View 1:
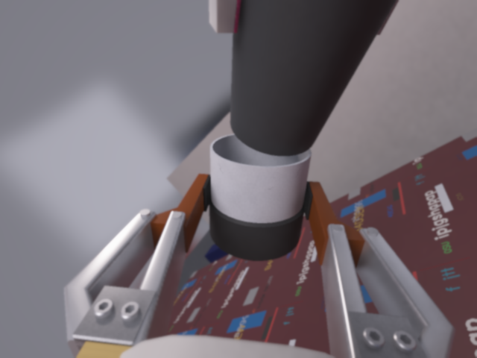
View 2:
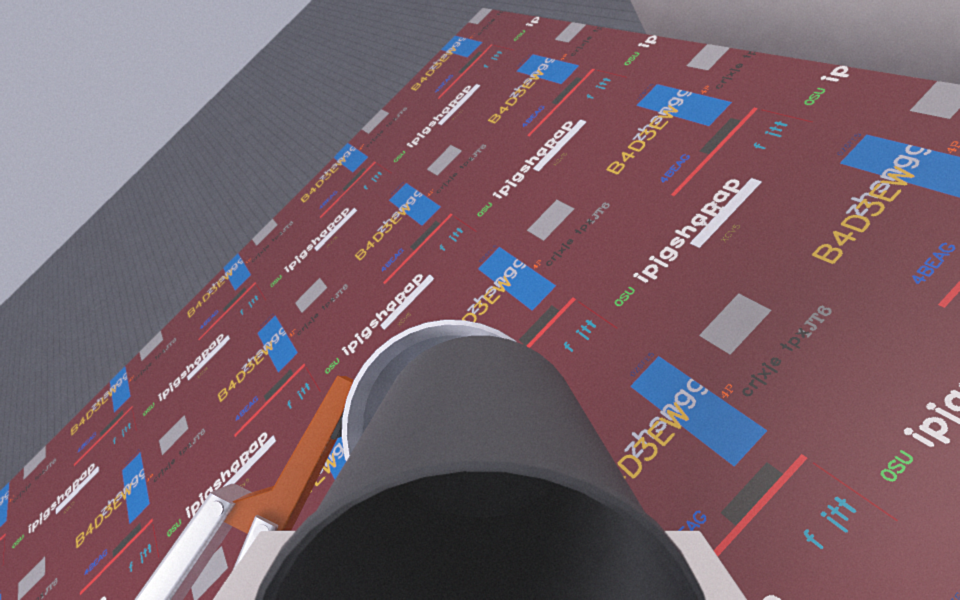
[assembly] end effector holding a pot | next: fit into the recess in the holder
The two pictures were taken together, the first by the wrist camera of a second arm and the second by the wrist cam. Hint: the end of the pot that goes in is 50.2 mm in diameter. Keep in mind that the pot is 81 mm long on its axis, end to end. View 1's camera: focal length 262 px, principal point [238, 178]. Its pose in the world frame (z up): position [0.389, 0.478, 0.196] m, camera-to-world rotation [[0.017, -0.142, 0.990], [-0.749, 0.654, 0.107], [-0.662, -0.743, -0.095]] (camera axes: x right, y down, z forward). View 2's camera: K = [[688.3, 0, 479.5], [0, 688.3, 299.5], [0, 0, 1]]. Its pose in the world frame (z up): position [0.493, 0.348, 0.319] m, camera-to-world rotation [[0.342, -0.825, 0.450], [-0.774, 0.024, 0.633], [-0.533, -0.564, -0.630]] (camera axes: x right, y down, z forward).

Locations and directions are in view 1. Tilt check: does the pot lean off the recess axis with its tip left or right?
left
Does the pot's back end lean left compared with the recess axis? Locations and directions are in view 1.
no
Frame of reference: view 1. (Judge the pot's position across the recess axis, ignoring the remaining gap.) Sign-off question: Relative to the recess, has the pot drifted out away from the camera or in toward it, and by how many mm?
Out away from the camera, 3.3 mm
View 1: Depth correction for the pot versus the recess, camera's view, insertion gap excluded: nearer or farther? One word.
nearer
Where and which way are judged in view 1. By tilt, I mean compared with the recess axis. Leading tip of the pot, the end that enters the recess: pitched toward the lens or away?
Away
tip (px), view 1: [273, 126]
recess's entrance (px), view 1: [260, 147]
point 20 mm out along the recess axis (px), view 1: [262, 112]
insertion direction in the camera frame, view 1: [-0.03, 0.89, 0.45]
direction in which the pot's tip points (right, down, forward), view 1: [-0.13, 0.66, 0.74]
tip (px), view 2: [480, 430]
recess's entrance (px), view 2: [451, 428]
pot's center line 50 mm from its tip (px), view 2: [480, 547]
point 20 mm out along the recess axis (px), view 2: [450, 431]
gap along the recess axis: 12.0 mm
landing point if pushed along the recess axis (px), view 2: [478, 428]
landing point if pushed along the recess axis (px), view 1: [271, 145]
